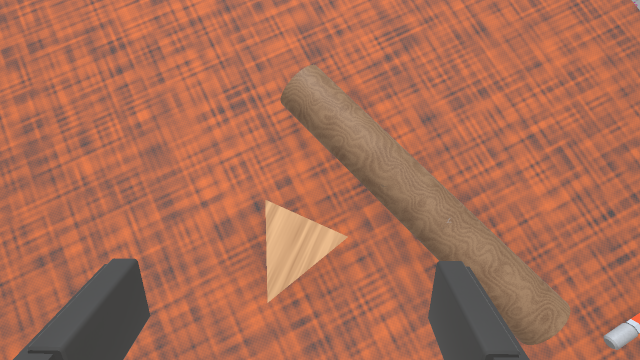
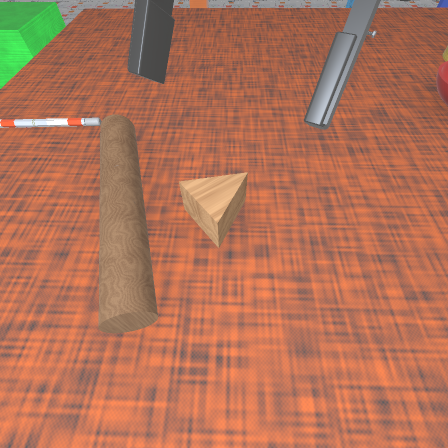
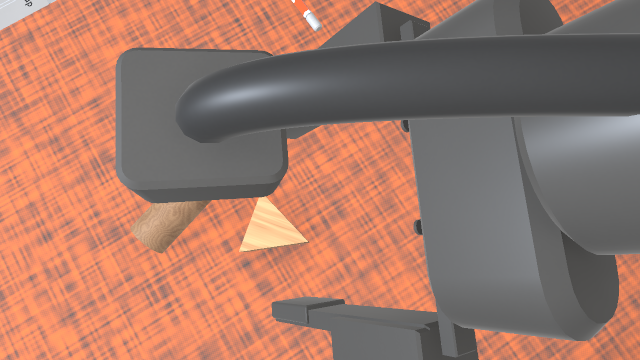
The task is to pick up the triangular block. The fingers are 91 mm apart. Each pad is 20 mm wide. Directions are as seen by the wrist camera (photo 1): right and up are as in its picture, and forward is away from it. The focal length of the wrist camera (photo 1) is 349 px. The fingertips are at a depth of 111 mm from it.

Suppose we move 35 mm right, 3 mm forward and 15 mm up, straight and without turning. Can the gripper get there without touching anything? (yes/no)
yes
